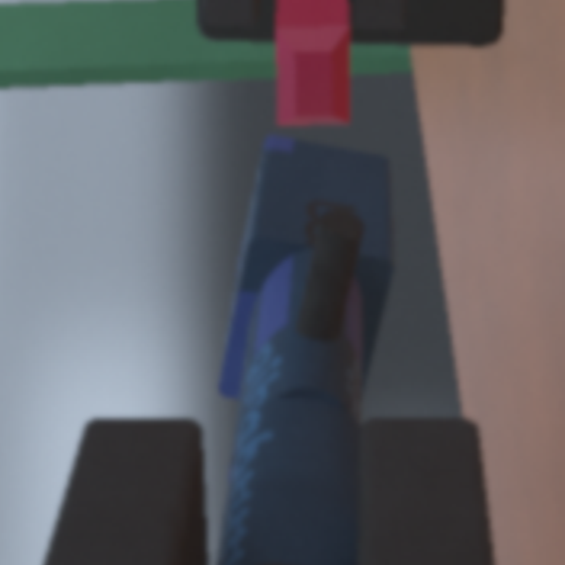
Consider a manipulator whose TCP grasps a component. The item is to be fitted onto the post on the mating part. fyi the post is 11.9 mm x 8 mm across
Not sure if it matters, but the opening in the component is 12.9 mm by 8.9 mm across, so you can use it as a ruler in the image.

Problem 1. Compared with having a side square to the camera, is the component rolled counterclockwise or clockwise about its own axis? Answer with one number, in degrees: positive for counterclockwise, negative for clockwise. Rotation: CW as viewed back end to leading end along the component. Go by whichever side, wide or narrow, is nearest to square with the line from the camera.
-7.4
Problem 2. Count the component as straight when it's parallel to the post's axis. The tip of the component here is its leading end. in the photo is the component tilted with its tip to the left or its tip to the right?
right
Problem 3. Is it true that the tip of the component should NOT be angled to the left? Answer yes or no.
no
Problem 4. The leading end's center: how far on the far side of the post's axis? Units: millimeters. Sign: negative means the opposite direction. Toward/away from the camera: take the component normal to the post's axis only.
5.1
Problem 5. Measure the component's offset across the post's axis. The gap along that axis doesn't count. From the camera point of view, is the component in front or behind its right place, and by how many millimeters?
Behind, 5.1 mm
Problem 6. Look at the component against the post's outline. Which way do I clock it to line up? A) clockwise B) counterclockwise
B
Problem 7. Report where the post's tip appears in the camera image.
[313, 84]
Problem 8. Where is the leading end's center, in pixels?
[312, 216]
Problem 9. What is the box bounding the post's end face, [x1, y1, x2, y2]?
[294, 51, 332, 117]
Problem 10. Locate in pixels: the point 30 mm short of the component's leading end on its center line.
[295, 459]
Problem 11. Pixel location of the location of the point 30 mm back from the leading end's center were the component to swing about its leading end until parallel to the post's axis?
[313, 459]
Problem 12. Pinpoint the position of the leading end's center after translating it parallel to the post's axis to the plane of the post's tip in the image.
[312, 126]
